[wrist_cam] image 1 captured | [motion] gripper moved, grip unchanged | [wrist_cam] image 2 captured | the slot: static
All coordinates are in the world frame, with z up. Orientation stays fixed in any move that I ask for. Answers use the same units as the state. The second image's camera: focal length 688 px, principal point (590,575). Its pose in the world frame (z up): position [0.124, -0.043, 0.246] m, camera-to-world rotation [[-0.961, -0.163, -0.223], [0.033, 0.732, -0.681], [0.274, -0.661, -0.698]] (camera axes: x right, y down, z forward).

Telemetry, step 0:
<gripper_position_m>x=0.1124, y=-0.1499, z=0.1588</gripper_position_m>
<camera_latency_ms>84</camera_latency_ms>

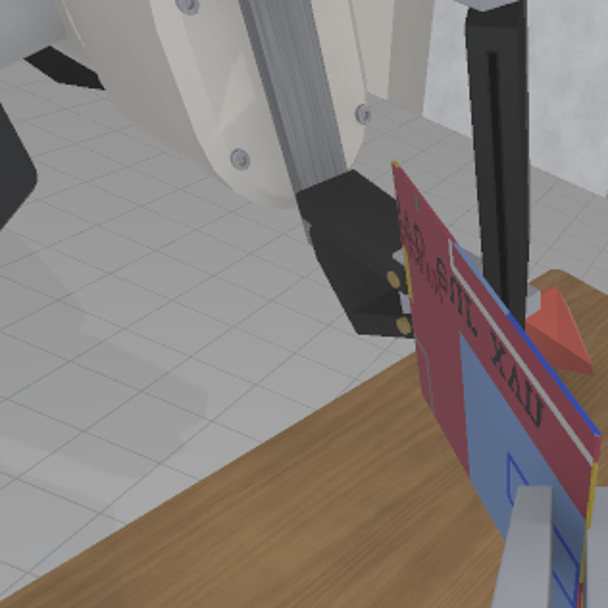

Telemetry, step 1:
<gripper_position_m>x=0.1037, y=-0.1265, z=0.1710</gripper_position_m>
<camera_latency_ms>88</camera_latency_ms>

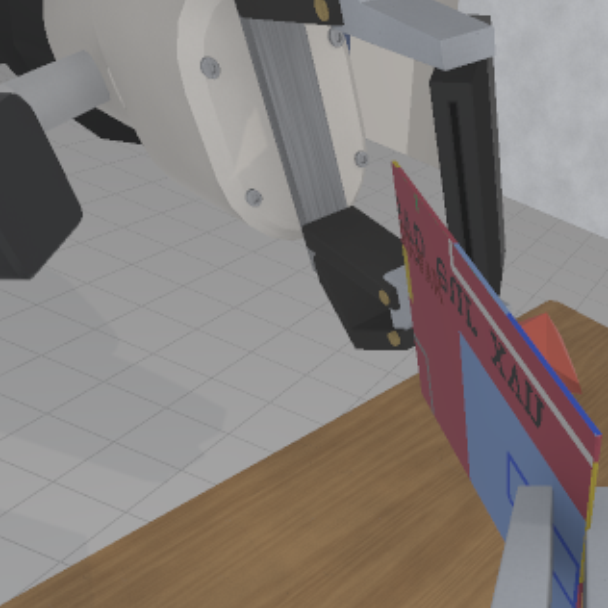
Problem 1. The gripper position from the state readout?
x=0.1037, y=-0.1265, z=0.1710
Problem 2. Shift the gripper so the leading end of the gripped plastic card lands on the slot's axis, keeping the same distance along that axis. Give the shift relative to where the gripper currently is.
x=-0.0090, y=0.0002, z=0.0020
